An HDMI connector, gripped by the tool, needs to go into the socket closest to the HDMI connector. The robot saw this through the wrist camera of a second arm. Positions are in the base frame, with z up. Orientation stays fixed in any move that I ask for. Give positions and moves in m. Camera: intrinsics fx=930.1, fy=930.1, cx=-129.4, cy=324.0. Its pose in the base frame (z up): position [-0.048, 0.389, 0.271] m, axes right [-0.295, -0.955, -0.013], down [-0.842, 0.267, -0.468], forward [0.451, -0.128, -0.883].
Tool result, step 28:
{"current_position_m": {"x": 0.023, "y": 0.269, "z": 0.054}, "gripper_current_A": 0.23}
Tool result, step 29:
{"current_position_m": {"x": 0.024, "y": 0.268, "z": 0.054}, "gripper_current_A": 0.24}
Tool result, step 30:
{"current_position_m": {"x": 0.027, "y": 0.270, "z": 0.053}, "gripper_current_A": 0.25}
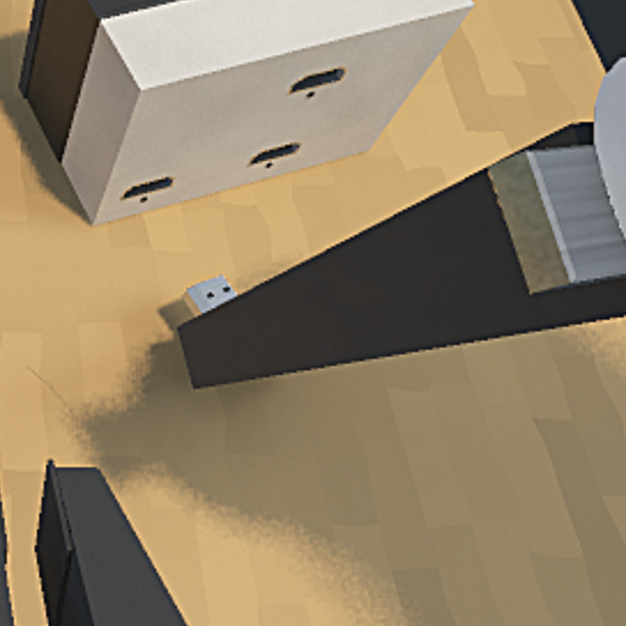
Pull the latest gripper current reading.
0.25 A

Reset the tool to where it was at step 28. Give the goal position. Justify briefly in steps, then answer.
Now at {"x": 0.027, "y": 0.270, "z": 0.053}
Move by {"x": -0.004, "y": -0.001, "z": 0.001}
x: 0.027 - 0.004 = 0.023
y: 0.270 - 0.001 = 0.269
z: 0.053 + 0.001 = 0.054
Answer: {"x": 0.023, "y": 0.269, "z": 0.054}

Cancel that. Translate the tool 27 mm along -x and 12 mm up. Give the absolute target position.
{"x": 0.000, "y": 0.270, "z": 0.065}
